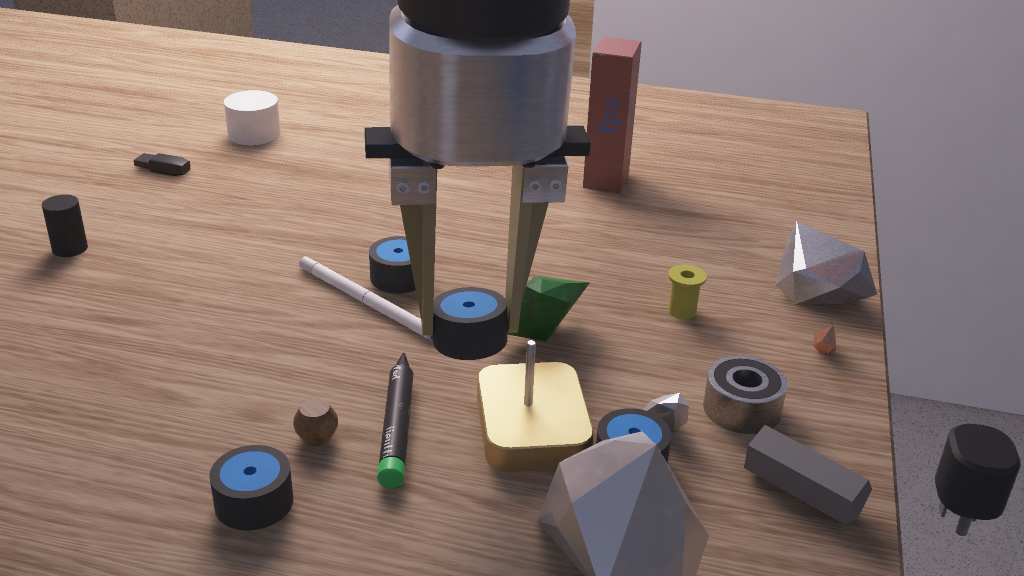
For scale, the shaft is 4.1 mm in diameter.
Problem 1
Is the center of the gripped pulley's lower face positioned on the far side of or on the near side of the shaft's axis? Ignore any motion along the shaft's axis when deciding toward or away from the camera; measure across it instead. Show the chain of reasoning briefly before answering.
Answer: Bottom at [470, 341], shaft at [531, 342]
Gap along the axis ≈ 2.8 mm
Pushed straight on, it lands at [470, 347]
Its miss has a component of 6.3 px to the near side
Scale that way ≈ 1.31 px/mm
Offset = 6.3 / 1.31 = 4.8 mm
Final answer: near side
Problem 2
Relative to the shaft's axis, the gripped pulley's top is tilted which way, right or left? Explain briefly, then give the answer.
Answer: Bottom at [470, 341]
10 mm back along its center line: [469, 322]
If it were straight, that would be at [470, 323]
The difference has a component of 1.0 px left
At about 2.3 px/mm, that's 1.0 / 2.3 = 0.4 mm
Its top leans asin(0.4 / 10) = 2° that way, so its bottom points right
Final answer: left
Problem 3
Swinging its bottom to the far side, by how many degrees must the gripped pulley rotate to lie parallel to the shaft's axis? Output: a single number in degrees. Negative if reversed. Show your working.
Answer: Bottom at [470, 341]
10 mm back along its center line: [469, 322]
If it were straight, that would be at [470, 323]
The difference has a component of 1.2 px to the far side
At about 1.29 px/mm, that's 1.2 / 1.29 = 0.9 mm
Its top leans asin(0.9 / 10) = 5° that way, so its bottom points to the near side
Final answer: +5
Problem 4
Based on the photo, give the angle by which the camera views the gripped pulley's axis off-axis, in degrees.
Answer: 60
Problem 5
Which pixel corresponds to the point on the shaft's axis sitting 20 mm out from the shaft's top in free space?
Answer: [533, 305]
